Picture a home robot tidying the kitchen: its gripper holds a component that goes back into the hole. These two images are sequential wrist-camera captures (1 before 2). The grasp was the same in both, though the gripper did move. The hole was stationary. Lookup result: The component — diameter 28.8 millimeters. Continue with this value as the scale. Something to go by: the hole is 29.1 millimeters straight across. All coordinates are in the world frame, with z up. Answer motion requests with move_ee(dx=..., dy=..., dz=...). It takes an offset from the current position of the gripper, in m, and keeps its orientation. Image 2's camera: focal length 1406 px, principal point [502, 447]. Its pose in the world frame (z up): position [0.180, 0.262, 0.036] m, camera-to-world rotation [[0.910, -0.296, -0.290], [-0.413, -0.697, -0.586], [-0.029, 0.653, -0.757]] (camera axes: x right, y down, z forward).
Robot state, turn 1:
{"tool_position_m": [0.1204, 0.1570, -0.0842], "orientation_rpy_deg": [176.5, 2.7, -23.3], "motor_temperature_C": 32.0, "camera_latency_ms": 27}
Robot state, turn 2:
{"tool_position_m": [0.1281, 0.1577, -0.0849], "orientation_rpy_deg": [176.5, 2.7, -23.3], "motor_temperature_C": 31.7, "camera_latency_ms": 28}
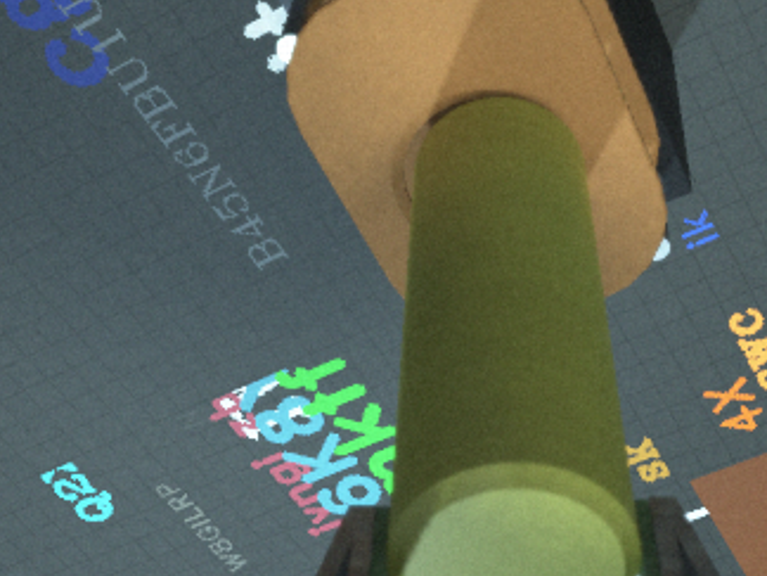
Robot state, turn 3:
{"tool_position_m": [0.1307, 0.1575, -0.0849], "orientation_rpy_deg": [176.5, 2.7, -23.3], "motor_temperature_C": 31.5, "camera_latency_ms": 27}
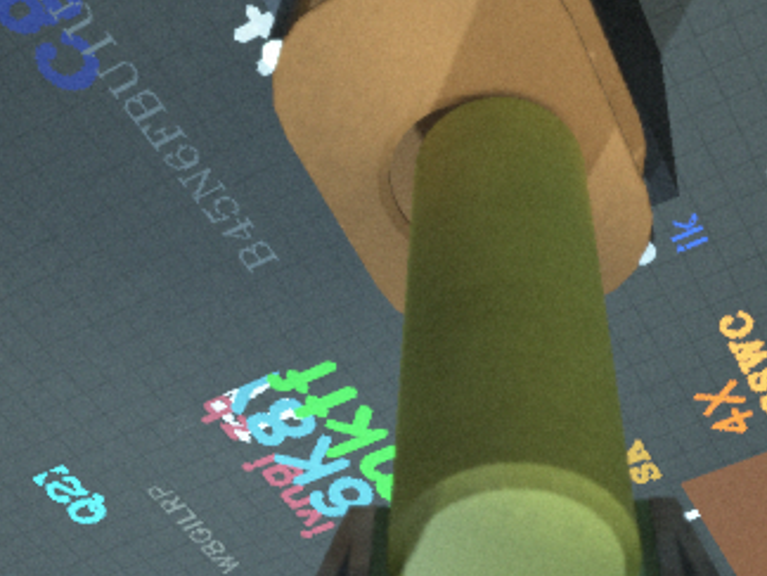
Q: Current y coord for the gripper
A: 0.1575 m
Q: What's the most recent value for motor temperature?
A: 31.5 C
